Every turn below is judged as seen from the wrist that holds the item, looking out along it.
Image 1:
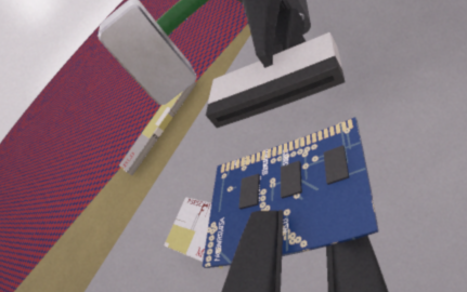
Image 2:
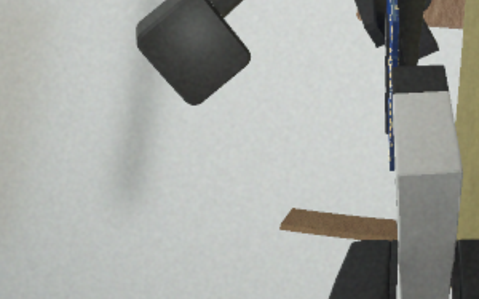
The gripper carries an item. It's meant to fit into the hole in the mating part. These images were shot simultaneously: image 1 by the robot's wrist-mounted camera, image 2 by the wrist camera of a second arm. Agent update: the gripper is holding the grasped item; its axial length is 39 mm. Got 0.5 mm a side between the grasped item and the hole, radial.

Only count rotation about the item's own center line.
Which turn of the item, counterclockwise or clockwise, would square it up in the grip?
clockwise
